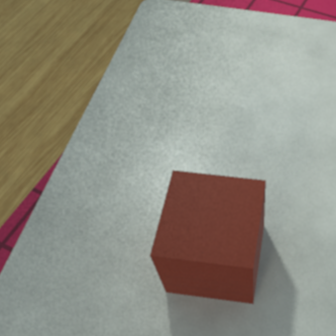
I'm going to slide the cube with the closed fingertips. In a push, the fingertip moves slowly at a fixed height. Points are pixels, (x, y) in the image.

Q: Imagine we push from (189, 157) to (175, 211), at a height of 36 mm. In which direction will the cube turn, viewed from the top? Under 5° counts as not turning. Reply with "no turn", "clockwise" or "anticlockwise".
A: anticlockwise

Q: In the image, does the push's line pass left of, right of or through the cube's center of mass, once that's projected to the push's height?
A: Left of it

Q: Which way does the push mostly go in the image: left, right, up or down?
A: down
